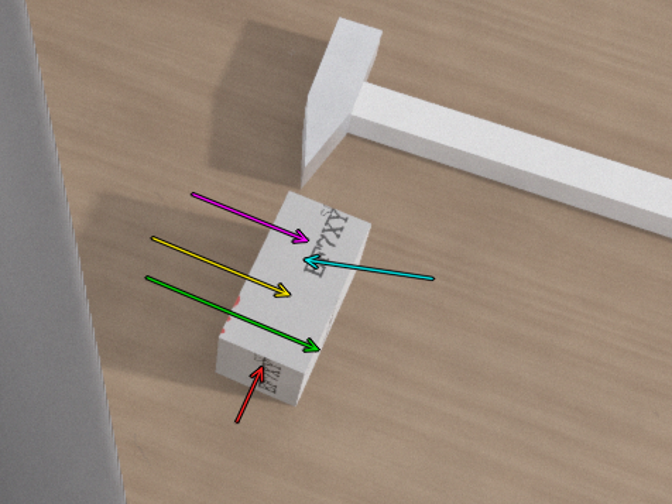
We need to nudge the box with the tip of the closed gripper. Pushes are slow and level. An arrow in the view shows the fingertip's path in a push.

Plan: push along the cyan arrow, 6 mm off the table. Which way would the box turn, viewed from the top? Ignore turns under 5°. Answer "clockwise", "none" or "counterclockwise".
counterclockwise
